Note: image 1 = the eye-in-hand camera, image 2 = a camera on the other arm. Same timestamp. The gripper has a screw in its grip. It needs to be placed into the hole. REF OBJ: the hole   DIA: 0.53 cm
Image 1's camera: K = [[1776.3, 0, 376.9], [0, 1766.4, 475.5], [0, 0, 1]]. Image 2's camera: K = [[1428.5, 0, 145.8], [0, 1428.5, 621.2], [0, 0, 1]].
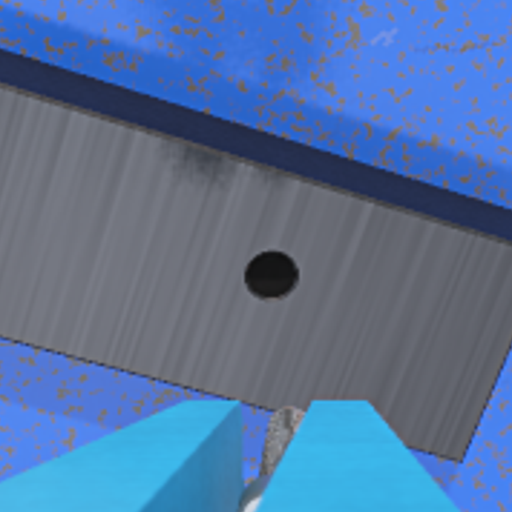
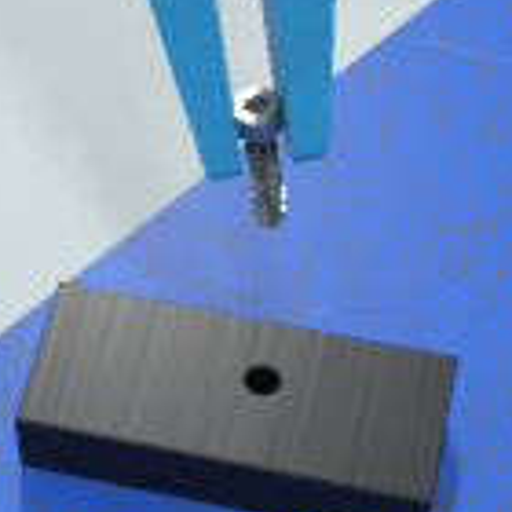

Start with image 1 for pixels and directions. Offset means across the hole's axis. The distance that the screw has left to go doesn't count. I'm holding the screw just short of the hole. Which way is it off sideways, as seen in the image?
Left.
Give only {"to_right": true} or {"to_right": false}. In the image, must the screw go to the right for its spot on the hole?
{"to_right": true}
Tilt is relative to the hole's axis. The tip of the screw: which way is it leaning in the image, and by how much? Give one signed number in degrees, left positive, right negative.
-9°
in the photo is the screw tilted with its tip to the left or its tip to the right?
right
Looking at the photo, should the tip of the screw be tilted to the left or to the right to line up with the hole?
To the left.
